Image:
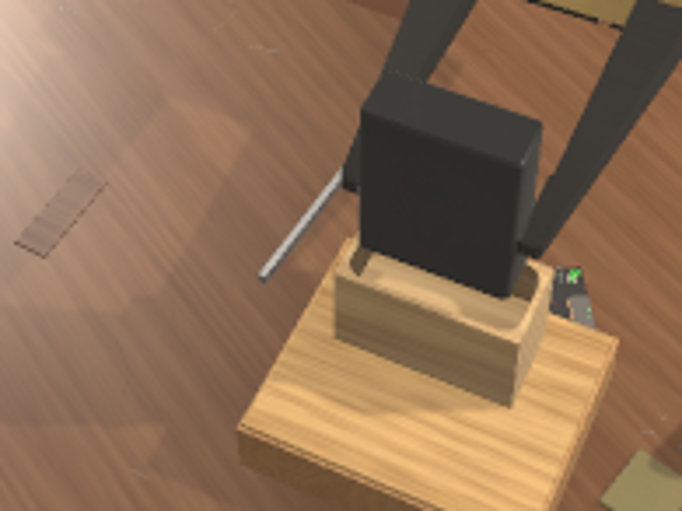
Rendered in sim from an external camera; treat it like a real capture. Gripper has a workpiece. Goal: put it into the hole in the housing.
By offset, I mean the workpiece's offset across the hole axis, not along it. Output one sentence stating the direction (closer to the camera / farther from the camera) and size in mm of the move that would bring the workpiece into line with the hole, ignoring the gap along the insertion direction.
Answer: Move it 2.2 mm closer to the camera.

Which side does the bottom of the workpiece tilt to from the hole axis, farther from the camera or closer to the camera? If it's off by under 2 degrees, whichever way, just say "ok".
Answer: ok

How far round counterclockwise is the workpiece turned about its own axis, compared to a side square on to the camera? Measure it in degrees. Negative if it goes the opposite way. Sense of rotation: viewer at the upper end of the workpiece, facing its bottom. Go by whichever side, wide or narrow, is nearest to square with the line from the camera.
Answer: -20
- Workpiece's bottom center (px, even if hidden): [442, 252]
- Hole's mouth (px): [444, 271]
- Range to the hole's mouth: 58.1 cm
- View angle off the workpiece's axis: 38 degrees
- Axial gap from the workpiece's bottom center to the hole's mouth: 0.0075 m
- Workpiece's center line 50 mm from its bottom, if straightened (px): [448, 157]
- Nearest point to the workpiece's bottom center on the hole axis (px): [445, 257]
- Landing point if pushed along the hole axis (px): [441, 265]
